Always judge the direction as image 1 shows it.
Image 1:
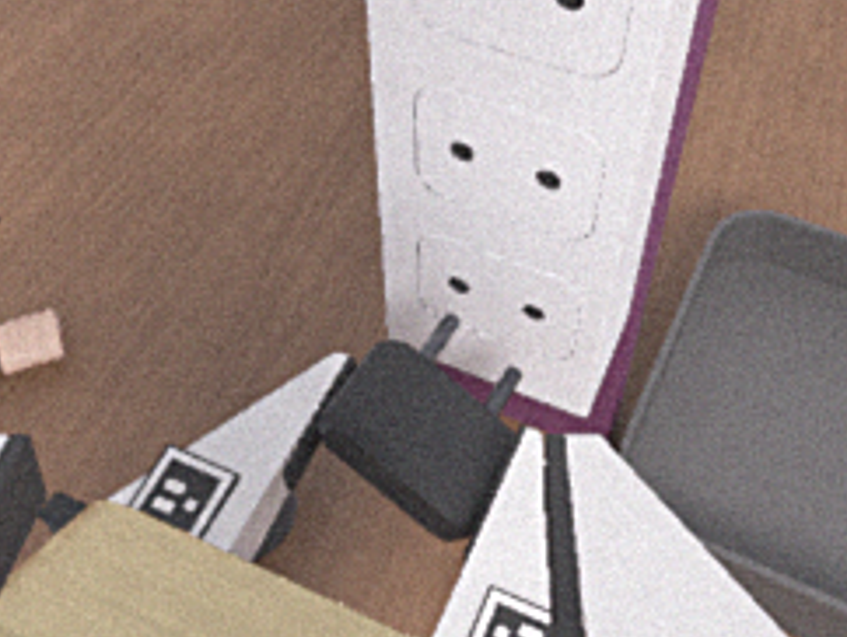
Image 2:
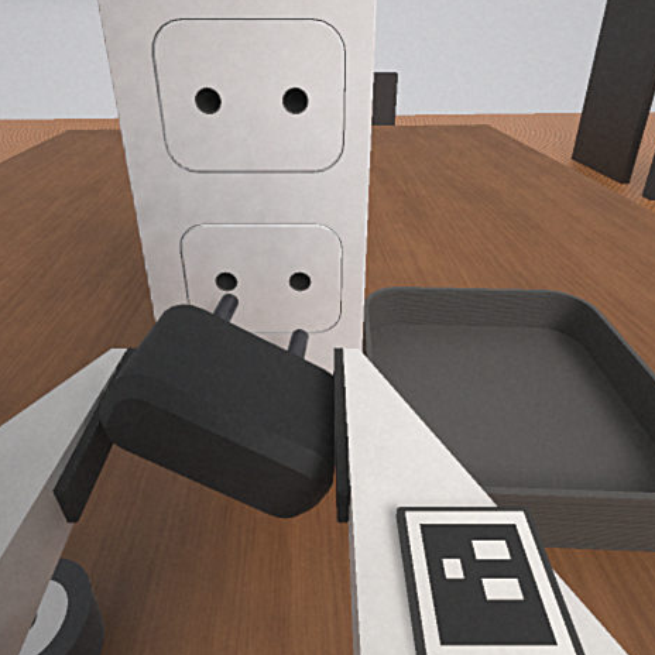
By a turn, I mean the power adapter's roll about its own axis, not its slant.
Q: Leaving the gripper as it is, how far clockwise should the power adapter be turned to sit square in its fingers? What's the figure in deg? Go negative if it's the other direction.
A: -28
